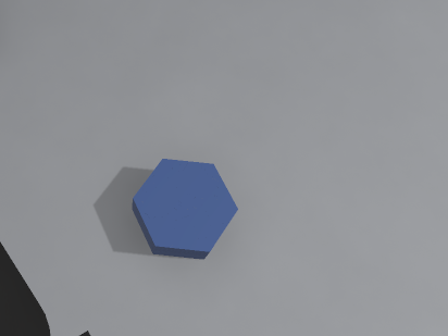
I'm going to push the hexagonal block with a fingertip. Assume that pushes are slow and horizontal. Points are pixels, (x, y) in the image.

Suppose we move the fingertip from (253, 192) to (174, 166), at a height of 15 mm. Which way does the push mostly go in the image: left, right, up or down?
left

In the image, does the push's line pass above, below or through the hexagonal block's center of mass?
Above it

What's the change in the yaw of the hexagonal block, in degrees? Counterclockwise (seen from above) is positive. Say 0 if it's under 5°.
41
